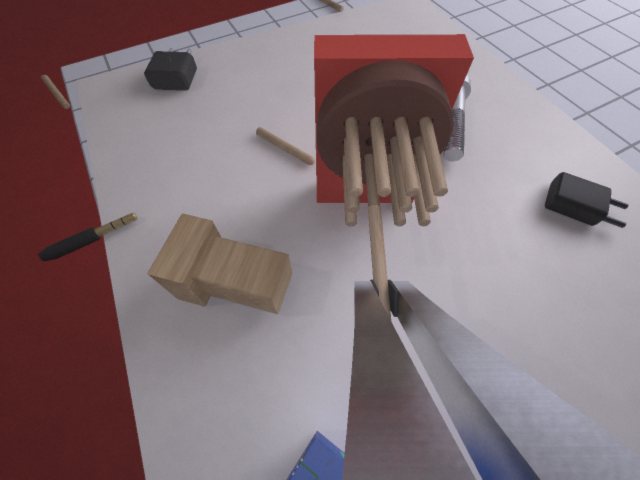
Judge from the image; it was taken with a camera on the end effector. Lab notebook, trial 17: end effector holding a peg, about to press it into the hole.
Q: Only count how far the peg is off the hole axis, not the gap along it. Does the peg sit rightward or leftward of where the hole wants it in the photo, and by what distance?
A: Leftward, 2.5 mm
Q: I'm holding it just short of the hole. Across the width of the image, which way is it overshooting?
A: To the left.
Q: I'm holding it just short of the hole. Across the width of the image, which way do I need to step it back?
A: To the right.
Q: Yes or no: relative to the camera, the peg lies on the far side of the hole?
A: No
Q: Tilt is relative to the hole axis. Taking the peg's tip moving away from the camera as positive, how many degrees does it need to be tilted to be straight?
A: 4.1°
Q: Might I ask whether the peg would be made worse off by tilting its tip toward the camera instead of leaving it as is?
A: Yes
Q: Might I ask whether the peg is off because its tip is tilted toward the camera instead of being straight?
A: Yes
